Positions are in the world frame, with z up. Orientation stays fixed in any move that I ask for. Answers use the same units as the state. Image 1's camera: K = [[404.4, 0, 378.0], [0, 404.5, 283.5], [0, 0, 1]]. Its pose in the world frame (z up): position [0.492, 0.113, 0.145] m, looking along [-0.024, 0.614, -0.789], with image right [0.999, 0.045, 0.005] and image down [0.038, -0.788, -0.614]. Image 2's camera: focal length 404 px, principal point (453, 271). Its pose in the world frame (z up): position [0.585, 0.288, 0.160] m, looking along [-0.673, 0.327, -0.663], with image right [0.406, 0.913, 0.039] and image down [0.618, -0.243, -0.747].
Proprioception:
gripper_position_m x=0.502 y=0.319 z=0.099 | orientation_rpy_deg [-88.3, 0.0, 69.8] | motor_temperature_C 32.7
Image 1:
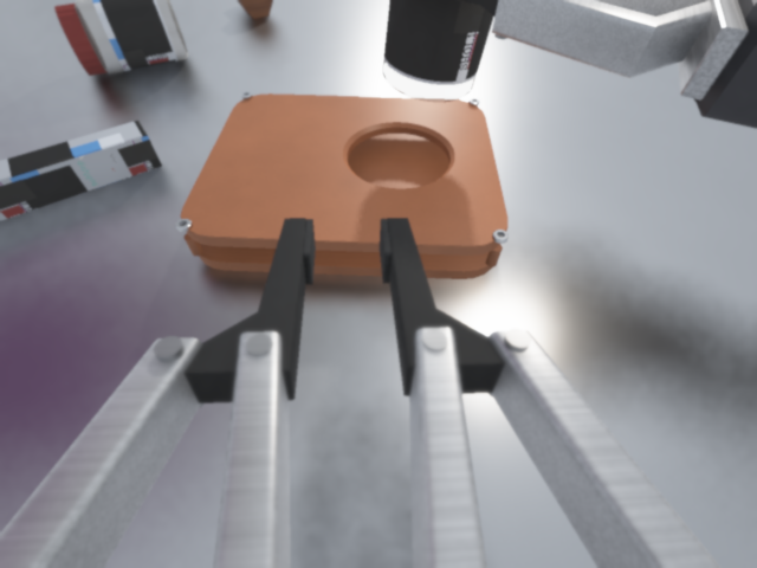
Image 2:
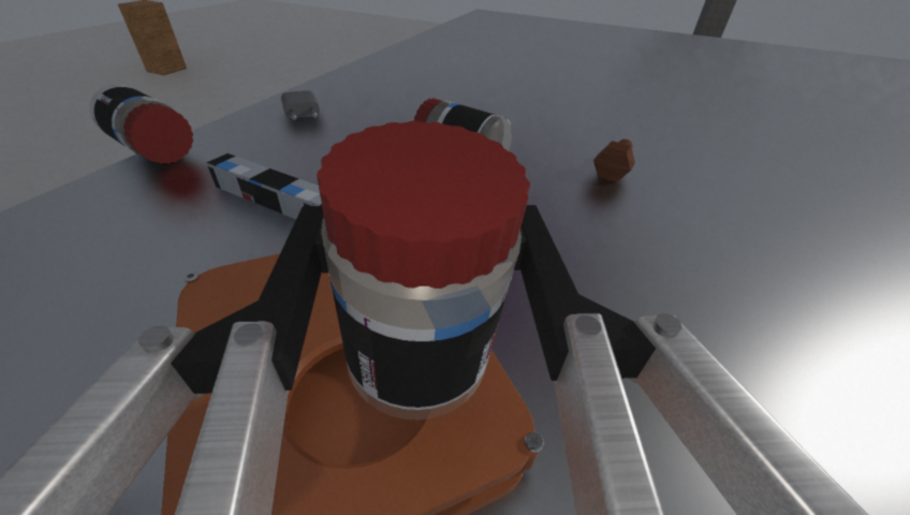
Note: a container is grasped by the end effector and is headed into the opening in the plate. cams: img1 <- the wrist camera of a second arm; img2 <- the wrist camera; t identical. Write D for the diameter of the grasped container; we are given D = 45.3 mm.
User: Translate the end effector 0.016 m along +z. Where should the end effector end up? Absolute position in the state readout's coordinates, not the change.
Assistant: x=0.502 y=0.319 z=0.115

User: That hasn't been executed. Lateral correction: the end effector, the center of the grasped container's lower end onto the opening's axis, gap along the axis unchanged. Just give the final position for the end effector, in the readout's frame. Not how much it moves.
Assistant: x=0.490 y=0.299 z=0.099

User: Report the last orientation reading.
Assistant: [-88.3, 0.0, 69.8]
